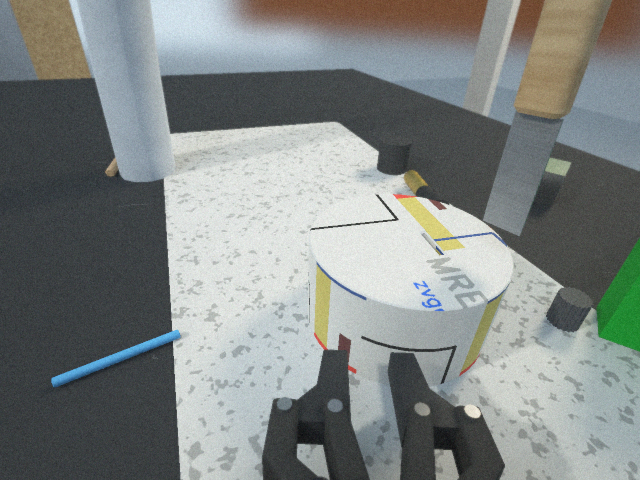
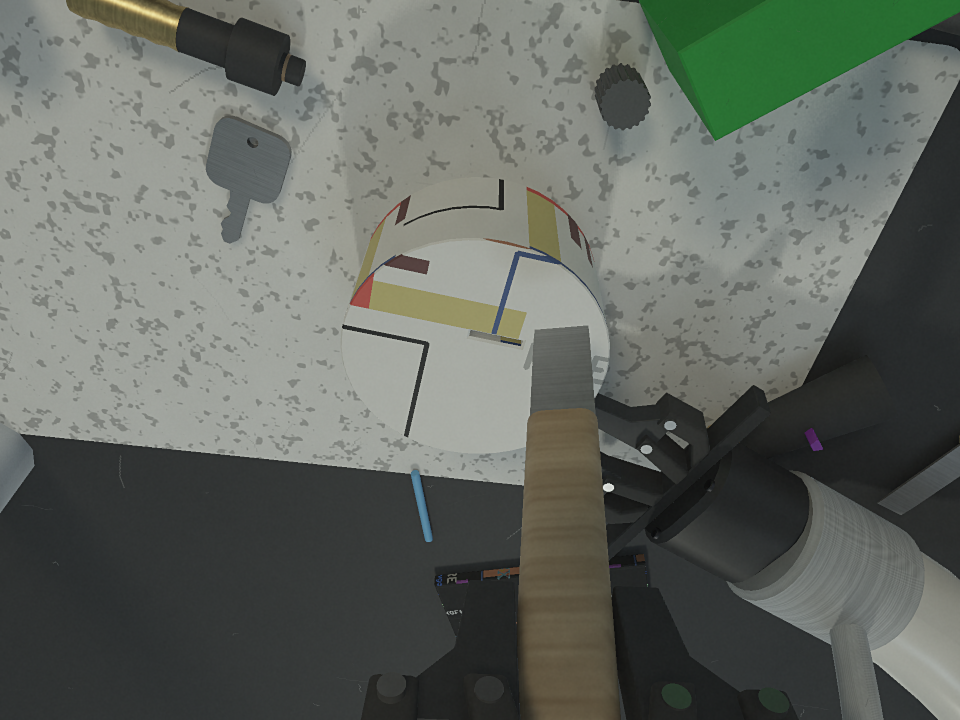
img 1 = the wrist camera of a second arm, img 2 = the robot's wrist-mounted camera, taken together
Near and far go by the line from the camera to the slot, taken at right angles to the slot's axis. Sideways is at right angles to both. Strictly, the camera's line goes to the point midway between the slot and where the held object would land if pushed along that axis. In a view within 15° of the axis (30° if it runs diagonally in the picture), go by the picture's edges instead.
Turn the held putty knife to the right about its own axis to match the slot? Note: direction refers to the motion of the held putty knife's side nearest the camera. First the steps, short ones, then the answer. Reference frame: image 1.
Across its tip, its midline runs from (483, 220) to (519, 236)
Matched to the slot, that would run from (488, 219) to (514, 237)
So it's rolled about 22° to the right
Final answer: no
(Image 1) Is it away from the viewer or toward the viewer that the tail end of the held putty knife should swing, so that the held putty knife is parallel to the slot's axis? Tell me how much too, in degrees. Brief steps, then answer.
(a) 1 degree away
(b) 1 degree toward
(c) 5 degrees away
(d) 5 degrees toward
Tip at (500, 227)
50 mm back along its center line: (541, 105)
If it were straight, that would be at (544, 107)
The difference has a component of 2.4 px away from the viewer
At about 0.59 px/mm, that's 2.4 / 0.59 = 4.1 mm
Its tail end leans asin(4.1 / 50) = 5° that way, so its tip points toward the viewer
Final answer: d
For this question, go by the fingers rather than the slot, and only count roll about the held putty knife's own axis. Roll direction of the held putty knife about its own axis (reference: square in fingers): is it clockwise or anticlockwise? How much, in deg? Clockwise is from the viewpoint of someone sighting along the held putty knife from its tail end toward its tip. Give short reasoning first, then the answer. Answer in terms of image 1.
Across its tip, its midline runs from (483, 220) to (519, 236)
Square in the fingers, that would run from (485, 219) to (517, 236)
So it's rolled about 11° anticlockwise
Final answer: 11 degrees anticlockwise
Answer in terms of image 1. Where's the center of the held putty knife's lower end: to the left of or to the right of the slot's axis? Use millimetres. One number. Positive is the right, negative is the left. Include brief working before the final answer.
Tip at (500, 227), slot at (432, 242)
Gap along the axis ≈ 15.6 mm
Pushed straight in, it lands at (490, 257)
Its miss has a component of 59.8 px to the right
Scale that way ≈ 2.31 px/mm
Offset = 59.8 / 2.31 = 25.9 mm
Final answer: +25.9
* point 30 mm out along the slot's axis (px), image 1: (446, 184)
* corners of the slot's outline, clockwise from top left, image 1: (420, 232), (425, 231), (444, 253), (439, 254)
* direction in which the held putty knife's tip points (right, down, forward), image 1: [-0.06, 0.87, 0.48]
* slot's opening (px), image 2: (496, 339)
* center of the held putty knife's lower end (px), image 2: (561, 328)
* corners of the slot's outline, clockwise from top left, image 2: (470, 331), (523, 341), (521, 347), (468, 337)
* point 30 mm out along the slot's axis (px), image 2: (494, 396)
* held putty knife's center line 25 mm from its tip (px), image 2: (562, 374)
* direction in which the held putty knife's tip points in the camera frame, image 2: [0.09, -0.56, 0.82]
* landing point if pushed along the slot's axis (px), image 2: (558, 301)
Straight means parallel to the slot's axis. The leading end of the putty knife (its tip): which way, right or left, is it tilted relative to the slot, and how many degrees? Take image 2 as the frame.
Right, 3°
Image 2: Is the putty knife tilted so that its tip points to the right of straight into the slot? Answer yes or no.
yes
